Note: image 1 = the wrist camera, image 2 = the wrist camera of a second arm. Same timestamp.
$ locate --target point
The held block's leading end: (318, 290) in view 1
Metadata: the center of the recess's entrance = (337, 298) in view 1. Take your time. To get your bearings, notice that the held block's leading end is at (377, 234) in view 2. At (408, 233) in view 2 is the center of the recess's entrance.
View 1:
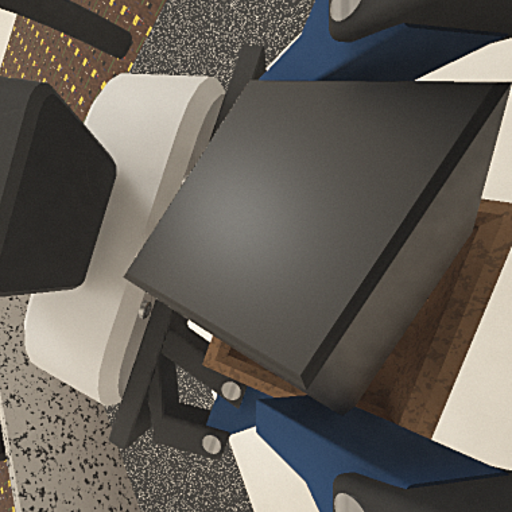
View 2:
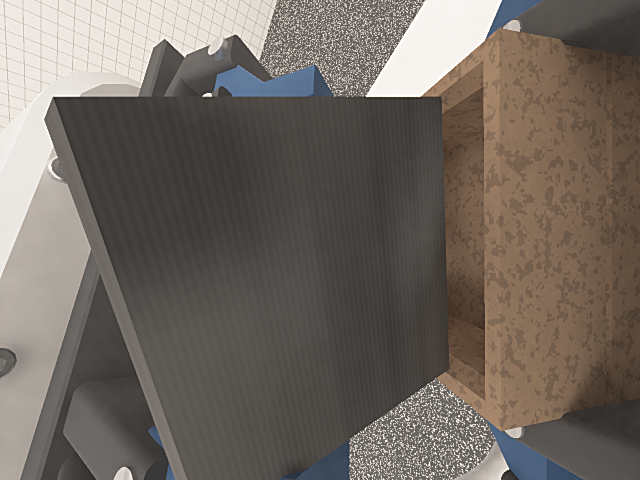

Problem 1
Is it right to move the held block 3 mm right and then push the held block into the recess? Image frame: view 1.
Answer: Not yet. Tilt the held block's tail end 9 deg right and 17 deg down in the image, pivoting on its leading end. Roll it 10 deg counterclockwise, as seen from its tail end. Then make that move, and push it straight in.

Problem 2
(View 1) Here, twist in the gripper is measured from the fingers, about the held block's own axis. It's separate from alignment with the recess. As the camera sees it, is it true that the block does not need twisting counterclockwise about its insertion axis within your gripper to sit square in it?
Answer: No

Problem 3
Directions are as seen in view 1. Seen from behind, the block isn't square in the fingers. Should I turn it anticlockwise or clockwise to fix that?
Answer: anticlockwise
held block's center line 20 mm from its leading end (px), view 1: (296, 248)
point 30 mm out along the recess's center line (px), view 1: (354, 292)
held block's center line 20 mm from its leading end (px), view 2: (270, 266)
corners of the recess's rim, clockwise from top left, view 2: (372, 155), (471, 84), (473, 378), (374, 312)
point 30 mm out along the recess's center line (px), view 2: (250, 236)
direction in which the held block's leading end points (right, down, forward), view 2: [0.86, -0.24, 0.44]
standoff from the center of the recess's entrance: 8 mm
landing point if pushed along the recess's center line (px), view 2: (419, 233)
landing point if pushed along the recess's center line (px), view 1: (317, 292)
